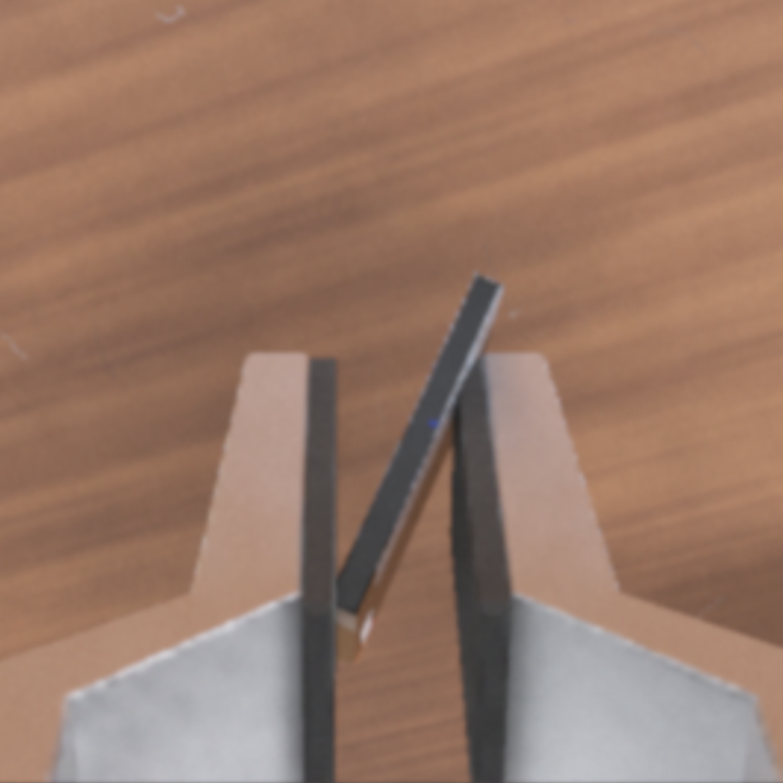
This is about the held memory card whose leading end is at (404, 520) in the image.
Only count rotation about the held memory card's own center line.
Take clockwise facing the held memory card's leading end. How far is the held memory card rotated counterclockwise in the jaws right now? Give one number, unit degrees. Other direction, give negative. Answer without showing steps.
25

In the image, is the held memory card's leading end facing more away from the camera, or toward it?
Away
